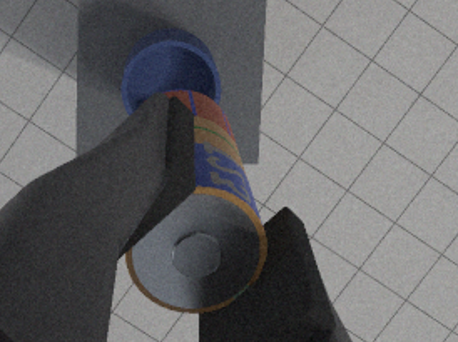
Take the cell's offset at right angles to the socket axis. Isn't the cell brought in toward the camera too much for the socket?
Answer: No

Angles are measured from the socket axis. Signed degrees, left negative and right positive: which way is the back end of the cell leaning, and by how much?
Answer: +2°

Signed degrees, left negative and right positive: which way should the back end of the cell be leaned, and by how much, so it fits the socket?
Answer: -2°

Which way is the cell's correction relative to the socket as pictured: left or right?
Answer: Left

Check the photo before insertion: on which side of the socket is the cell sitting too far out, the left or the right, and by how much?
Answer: The right, 0.9 mm

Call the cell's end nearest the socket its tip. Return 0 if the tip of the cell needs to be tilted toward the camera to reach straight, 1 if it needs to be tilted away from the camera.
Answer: 1

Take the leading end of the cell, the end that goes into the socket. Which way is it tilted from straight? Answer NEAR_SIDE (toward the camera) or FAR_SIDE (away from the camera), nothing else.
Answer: NEAR_SIDE

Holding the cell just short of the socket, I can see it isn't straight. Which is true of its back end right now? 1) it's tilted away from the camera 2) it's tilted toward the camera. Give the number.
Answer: 1
